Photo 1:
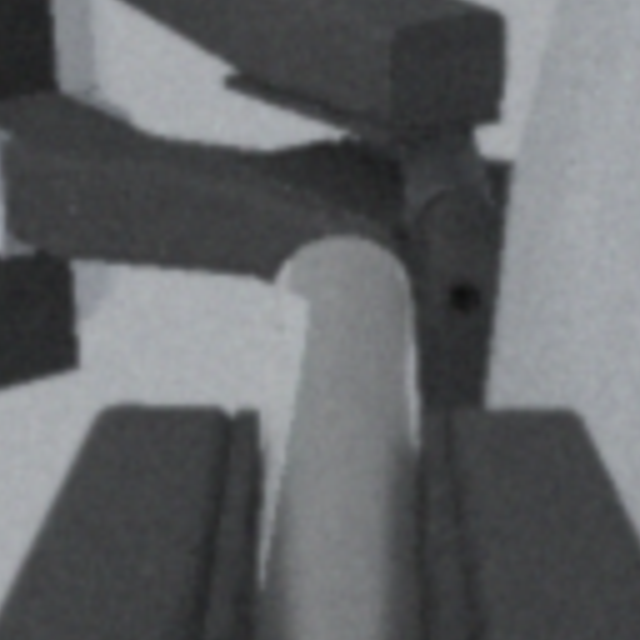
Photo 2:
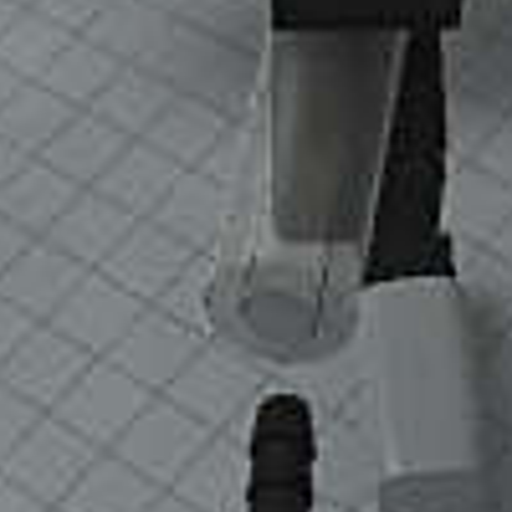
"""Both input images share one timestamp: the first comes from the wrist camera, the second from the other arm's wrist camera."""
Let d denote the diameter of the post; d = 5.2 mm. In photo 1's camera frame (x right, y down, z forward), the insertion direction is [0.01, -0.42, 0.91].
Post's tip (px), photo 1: (464,297)
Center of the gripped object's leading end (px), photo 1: (342,296)
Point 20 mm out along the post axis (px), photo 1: (482,406)
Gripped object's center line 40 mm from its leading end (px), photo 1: (337,615)
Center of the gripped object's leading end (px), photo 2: (279,316)
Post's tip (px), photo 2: (284,411)
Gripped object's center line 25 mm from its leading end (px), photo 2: (328,78)
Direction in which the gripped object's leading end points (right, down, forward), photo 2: [-0.16, 0.85, -0.49]
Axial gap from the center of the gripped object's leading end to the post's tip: 0.8 mm
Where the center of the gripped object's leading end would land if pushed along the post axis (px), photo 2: (279,324)
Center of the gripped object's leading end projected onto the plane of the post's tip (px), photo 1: (342,292)
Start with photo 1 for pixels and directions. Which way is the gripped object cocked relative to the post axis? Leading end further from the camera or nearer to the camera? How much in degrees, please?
Nearer, 6.6 deg
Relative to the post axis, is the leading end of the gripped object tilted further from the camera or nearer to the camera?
Nearer
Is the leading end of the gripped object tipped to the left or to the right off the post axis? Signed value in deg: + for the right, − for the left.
1.0
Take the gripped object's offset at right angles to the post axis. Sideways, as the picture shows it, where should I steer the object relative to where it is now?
Further right
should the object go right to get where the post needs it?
yes
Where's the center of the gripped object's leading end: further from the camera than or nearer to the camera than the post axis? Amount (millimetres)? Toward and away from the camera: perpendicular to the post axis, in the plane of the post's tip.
Nearer, 1.3 mm
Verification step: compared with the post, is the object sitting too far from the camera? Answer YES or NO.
NO
